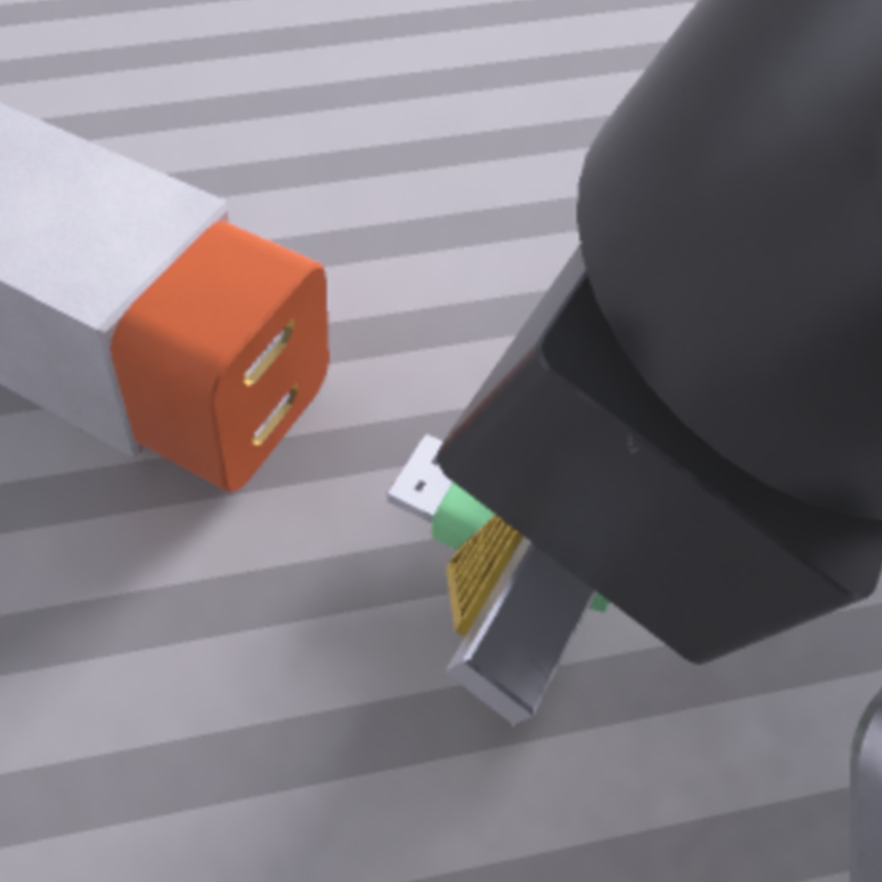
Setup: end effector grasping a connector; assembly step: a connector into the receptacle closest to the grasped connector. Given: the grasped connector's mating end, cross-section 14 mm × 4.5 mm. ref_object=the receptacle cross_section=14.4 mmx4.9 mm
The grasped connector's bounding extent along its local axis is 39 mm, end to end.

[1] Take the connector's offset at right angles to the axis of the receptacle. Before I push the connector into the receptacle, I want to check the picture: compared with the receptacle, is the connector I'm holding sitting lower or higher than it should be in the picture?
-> higher
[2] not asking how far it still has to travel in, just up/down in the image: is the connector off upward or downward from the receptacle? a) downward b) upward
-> b
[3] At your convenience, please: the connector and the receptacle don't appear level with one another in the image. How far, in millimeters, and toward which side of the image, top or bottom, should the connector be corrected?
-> Toward the bottom, 1.8 mm
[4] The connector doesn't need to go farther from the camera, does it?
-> Yes, it does.
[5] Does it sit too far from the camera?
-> No.
